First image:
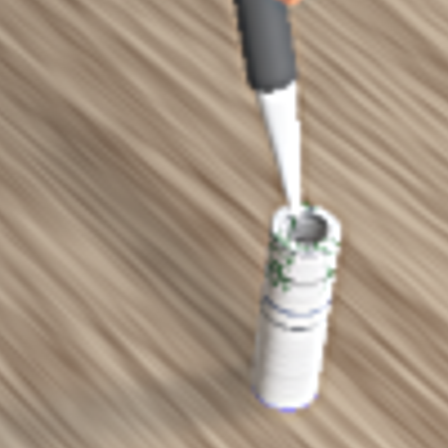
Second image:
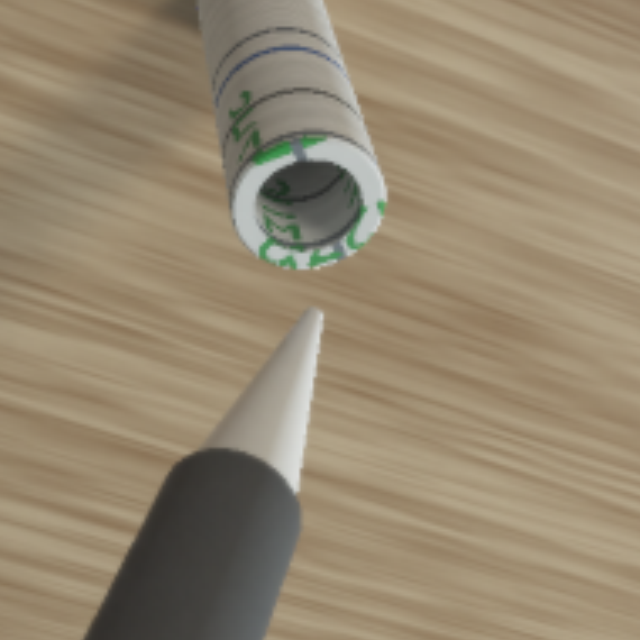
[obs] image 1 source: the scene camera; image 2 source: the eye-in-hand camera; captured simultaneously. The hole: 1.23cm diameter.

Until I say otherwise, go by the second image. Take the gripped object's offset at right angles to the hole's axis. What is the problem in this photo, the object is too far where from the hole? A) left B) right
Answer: A
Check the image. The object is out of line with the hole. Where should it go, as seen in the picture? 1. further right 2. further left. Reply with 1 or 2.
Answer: 1
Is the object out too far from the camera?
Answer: Yes
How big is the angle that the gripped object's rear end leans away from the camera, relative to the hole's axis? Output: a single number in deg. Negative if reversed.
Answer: -13
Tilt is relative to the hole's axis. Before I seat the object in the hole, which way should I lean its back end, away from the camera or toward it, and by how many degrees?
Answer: Away from the camera, by 13 degrees.
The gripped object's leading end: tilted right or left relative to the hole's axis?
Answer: right
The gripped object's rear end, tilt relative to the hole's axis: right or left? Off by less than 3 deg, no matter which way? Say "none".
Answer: left
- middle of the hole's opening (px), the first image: (305, 227)
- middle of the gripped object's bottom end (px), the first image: (295, 214)
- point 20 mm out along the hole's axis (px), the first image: (313, 169)
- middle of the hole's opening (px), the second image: (308, 206)
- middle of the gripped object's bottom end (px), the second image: (313, 315)
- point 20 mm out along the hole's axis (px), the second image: (334, 311)
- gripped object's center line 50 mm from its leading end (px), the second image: (192, 599)
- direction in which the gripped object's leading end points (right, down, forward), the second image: [0.32, -0.42, 0.85]
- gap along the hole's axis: 10.6 mm
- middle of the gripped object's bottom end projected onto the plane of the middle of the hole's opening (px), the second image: (301, 261)
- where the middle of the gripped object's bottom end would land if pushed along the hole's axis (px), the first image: (291, 244)
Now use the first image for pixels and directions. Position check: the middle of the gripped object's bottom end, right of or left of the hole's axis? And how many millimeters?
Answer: left, 2.9 mm
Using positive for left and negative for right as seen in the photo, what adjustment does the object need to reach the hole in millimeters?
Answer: -2.9 mm
